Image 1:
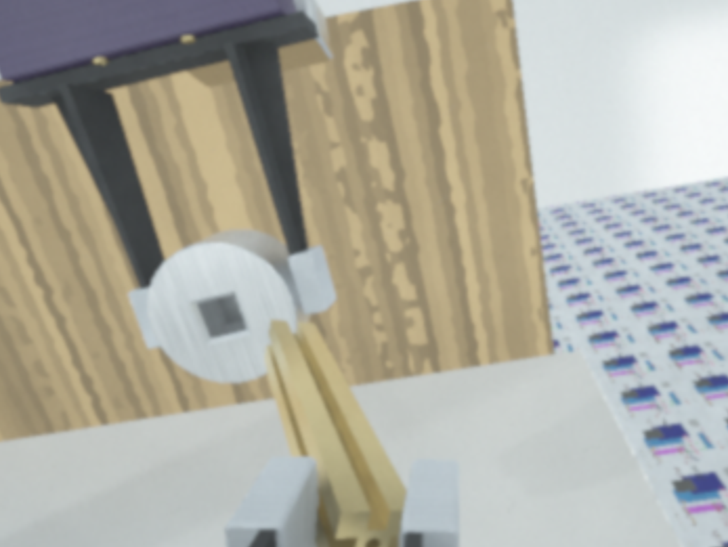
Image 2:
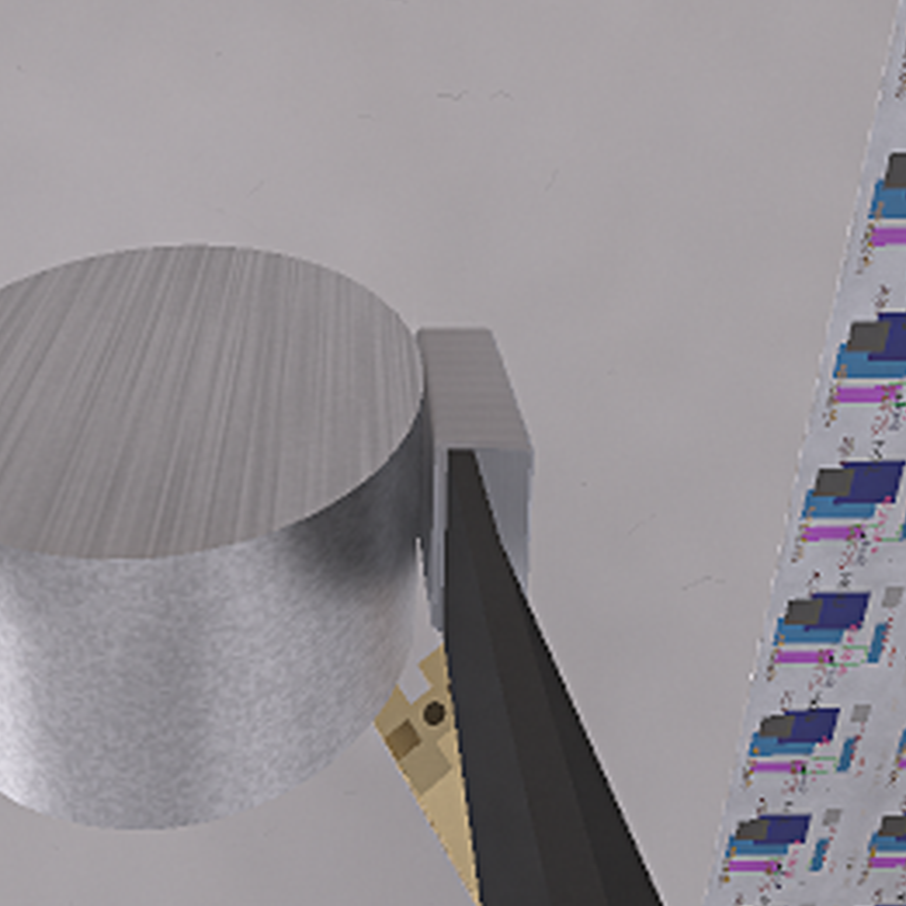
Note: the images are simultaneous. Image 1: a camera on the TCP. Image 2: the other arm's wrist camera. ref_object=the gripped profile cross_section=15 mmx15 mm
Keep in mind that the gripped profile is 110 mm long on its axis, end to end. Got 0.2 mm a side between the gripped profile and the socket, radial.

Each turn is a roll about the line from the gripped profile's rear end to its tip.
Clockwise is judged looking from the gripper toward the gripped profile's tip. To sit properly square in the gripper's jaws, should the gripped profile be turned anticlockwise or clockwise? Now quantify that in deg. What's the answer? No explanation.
14 deg anticlockwise

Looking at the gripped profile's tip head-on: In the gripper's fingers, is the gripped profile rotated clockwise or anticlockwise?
anticlockwise

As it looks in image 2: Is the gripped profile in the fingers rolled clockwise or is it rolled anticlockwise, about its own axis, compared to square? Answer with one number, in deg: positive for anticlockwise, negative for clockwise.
+14

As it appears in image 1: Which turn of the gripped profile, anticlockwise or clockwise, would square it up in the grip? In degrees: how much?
14 deg anticlockwise
